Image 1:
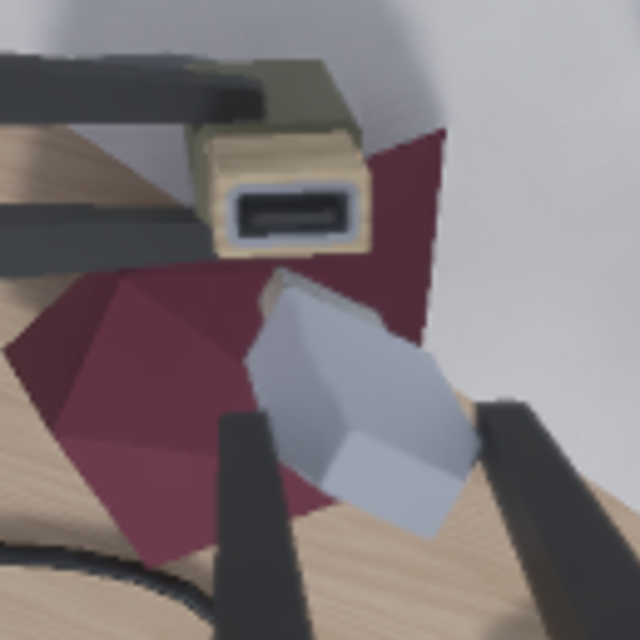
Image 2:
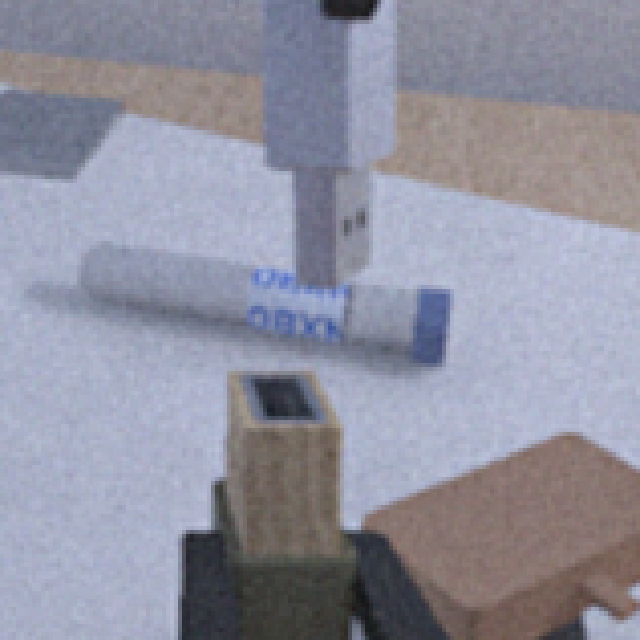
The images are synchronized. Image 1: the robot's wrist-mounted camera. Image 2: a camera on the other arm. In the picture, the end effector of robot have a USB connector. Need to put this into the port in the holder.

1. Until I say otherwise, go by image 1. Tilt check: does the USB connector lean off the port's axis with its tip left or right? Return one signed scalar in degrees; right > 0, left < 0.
-2
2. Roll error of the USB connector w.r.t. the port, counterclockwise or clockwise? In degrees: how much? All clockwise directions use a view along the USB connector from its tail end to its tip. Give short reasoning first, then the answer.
Across its tip, its midline runs from (308,326) to (328,288)
Matched to the port, that would run from (318,328) to (318,286)
So it's rolled about 29° clockwise
So: 29° clockwise
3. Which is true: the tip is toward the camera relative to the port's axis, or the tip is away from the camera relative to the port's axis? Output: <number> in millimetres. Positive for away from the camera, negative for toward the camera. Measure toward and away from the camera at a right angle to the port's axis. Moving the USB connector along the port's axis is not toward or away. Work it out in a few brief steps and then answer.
Image 1: tip at (318,307), port at (293,214)
Image 2: tip at (333,276), port at (281,397)
Let g be the gap along the axis, d the offset away from image 1's camera, and s the offset to the right in image 1
s ≈ -0.6 mm
In image 1 it looks 9.8 mm out along the axis: 0.39 g + 0.92 d = 9.8
In image 2 it looks 12.6 mm out along the axis: 0.94 g + 0.15 d + 0.31 s = 12.6
Solving: g = 12.8 mm, d = 5.2 mm
So: 5.2
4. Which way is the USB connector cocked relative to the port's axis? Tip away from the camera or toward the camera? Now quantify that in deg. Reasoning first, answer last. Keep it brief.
If it were straight, the USB connector would be seen about 26° from end-on
It's seen about 25° from end-on
Its tail end leans 26 - 25 = 1° toward the camera, so its tip points away from the camera
So: 1° away
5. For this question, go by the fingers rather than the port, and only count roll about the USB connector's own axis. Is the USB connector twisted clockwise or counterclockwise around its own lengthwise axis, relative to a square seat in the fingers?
clockwise
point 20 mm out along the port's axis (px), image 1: (318,290)
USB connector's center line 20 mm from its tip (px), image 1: (355,396)
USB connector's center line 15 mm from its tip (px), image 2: (331,131)
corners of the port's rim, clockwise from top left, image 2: (249,377), (295,377), (317,420), (266,420)
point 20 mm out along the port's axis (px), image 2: (285,208)
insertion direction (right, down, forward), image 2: [0.00, 0.99, 0.13]
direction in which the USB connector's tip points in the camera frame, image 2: [0.03, 0.99, 0.11]
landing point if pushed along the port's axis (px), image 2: (330,394)
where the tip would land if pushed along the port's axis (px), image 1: (302,258)
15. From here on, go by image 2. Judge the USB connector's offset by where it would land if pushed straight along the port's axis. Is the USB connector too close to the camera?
No.
